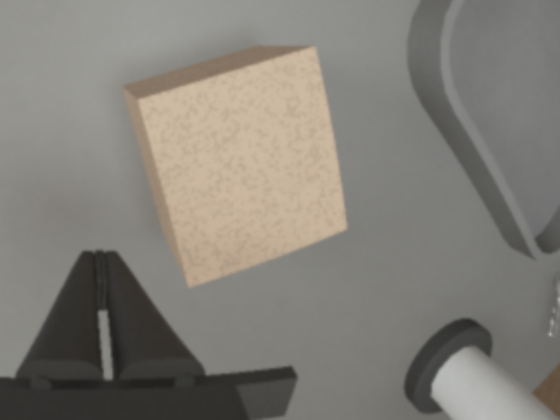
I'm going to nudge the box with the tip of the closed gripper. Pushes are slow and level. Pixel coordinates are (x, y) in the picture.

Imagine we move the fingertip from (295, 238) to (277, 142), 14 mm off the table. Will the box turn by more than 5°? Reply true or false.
true
